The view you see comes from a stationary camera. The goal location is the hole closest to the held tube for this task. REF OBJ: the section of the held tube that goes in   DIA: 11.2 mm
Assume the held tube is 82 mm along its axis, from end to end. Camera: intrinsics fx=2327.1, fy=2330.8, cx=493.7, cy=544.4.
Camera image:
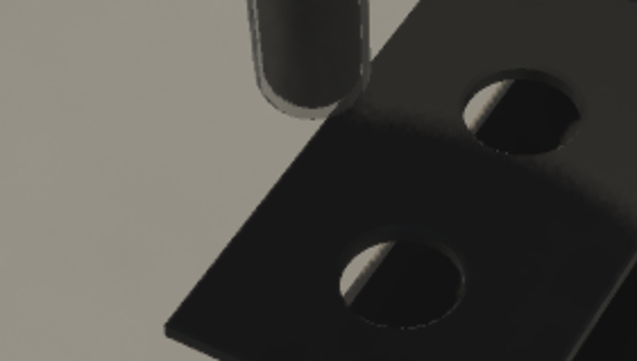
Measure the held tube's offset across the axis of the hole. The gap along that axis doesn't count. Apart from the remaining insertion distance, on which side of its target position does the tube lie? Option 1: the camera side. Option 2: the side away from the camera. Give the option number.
2
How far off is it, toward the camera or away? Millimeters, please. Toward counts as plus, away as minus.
-2.4 mm
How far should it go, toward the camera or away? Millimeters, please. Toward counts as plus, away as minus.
+2.4 mm
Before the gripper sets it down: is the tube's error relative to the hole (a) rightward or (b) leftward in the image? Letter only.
b
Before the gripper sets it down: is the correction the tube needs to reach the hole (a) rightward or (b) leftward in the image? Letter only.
a
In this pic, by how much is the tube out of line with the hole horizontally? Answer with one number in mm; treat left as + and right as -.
+8.2 mm
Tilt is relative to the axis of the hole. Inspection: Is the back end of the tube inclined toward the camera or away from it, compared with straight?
The back end is inclined 14° toward the camera.
